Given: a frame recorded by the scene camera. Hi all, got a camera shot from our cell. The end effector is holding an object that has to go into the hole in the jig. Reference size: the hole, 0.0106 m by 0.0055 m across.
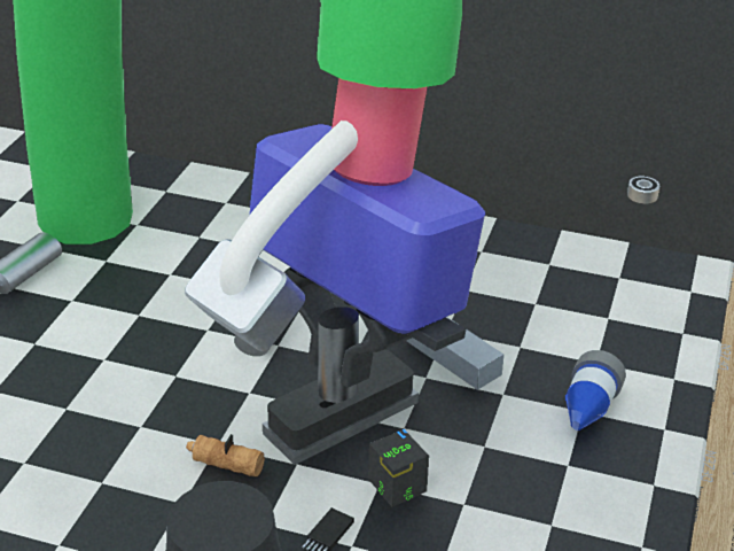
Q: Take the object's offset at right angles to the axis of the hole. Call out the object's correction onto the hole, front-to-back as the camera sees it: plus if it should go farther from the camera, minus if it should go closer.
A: +7.0 mm
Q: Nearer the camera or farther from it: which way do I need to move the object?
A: Farther from it.
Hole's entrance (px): [328, 402]
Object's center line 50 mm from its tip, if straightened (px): [338, 326]
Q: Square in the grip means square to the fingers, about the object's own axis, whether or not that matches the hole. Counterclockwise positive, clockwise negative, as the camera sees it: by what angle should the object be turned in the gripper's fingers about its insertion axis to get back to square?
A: 13°
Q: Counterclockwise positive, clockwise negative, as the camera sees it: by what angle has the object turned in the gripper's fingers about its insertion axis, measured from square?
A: -13°
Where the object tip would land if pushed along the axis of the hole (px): [338, 411]
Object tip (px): [338, 401]
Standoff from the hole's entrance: 7.0 mm
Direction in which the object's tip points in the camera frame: [-0.02, 0.82, 0.58]
